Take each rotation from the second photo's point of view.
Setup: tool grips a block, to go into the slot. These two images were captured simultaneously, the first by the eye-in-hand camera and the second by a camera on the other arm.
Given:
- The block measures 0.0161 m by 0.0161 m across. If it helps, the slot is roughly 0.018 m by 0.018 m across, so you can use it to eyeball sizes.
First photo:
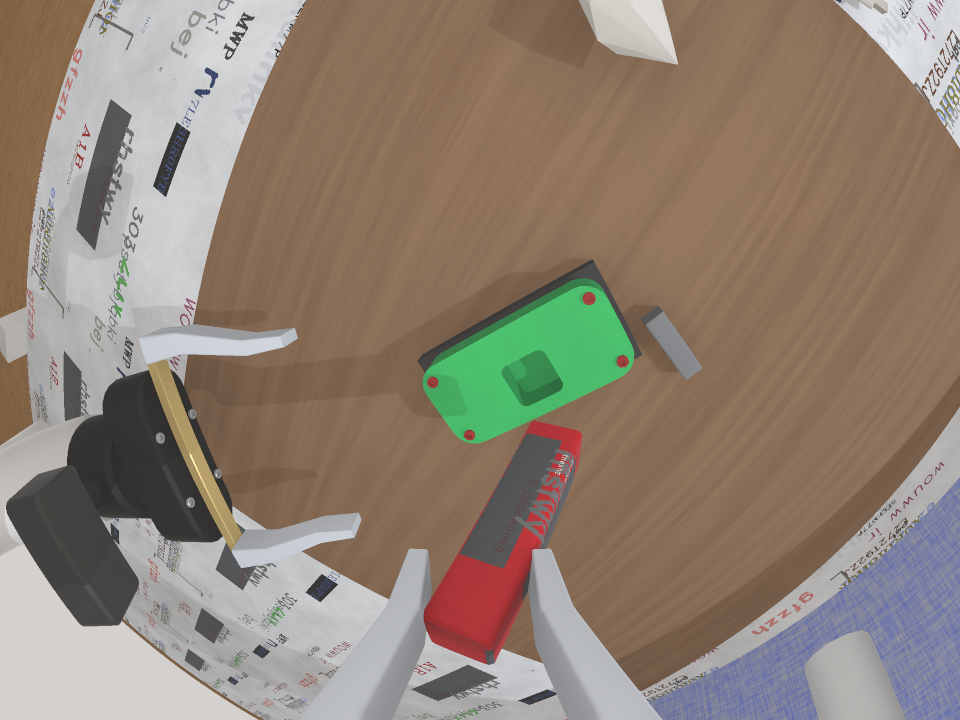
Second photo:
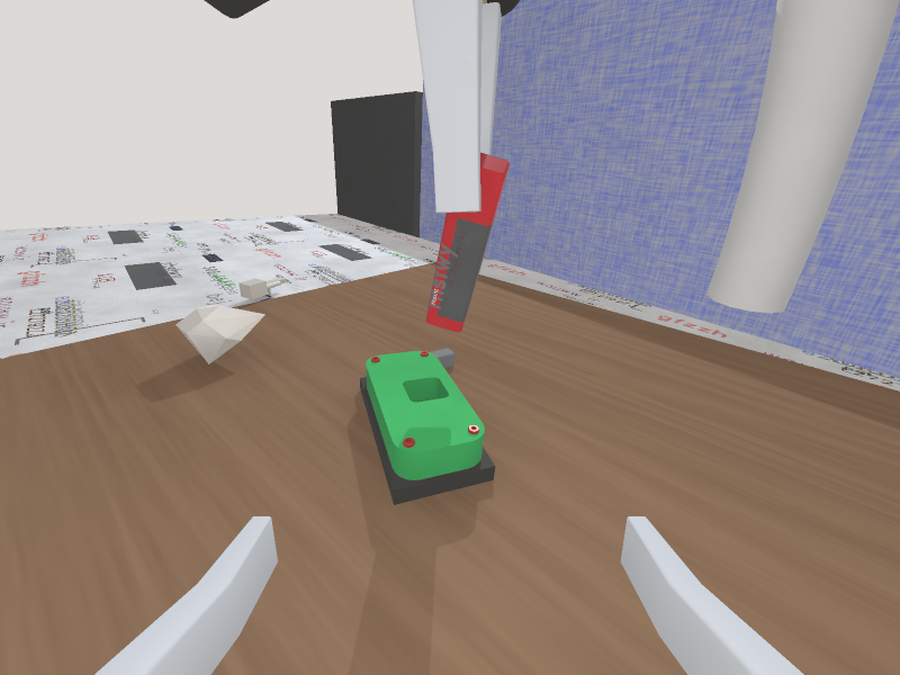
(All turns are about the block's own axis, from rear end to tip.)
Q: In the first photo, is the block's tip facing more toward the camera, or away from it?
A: Away
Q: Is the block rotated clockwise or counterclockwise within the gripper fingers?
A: Counterclockwise
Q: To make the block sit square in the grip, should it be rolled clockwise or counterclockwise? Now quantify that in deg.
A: Clockwise, 4 degrees
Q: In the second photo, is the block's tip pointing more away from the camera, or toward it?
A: Away
